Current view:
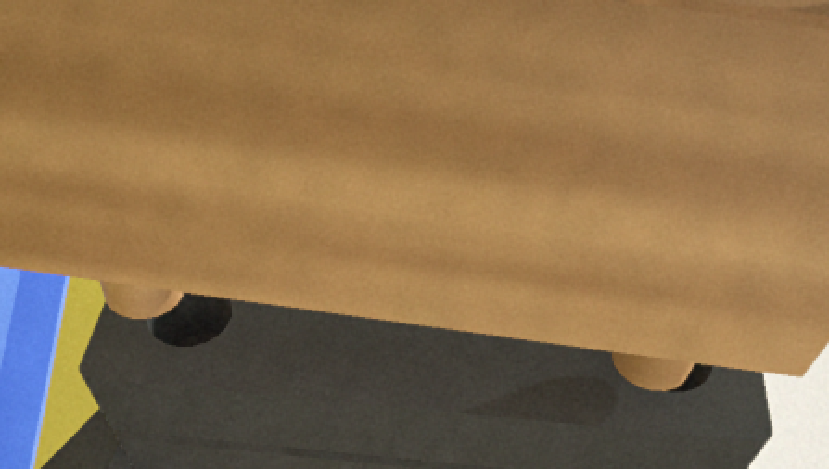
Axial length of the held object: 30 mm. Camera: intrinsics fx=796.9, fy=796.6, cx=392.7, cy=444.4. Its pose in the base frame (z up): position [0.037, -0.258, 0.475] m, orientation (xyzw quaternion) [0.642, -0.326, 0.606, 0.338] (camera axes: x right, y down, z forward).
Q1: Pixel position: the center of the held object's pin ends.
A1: (396, 331)
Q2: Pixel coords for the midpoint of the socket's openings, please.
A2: (424, 334)
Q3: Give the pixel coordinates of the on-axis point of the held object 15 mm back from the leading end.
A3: (413, 173)
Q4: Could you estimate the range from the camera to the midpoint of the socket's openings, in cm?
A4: 6.9 cm
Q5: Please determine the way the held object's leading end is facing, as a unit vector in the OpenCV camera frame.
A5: [-0.07, 0.58, 0.81]
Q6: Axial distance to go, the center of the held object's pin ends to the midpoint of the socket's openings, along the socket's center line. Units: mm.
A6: 3 mm
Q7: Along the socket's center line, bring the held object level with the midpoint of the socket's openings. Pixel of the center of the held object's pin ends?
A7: (395, 353)
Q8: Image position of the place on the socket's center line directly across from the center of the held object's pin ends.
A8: (425, 311)
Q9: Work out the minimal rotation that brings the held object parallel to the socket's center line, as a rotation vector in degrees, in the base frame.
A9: [-4, 0, 4]
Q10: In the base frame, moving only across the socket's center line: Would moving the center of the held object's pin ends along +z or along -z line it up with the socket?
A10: +z
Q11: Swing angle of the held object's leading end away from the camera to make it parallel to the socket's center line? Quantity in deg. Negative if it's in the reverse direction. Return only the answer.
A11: +4
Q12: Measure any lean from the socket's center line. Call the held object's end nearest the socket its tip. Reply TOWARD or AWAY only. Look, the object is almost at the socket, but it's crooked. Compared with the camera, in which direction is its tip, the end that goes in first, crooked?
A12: TOWARD
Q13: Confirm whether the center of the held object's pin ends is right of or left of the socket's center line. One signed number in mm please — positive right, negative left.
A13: -2
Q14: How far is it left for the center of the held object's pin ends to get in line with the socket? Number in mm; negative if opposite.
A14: -2
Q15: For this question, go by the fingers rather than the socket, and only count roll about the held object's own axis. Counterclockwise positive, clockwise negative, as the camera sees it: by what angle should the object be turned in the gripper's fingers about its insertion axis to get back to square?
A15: -6°
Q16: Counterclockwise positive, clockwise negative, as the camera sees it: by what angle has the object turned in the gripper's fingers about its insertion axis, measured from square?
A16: 6°
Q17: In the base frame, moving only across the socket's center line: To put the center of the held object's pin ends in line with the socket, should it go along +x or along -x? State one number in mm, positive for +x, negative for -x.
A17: +2
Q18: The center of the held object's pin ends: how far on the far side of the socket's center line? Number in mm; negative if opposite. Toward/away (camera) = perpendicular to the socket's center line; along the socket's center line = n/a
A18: -2
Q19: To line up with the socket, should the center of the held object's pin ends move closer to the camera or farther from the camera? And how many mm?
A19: 2 mm farther
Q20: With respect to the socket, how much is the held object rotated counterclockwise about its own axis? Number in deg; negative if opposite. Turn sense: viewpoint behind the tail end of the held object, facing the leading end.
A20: 0
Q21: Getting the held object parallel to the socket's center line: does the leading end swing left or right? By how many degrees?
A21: 4° right
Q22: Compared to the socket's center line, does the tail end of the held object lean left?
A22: no
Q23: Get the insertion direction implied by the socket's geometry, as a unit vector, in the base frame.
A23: [0.04, -1.00, -0.01]
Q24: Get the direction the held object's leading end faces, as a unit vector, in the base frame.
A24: [-0.03, -1.00, -0.08]
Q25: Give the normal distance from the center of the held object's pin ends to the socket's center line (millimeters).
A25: 3
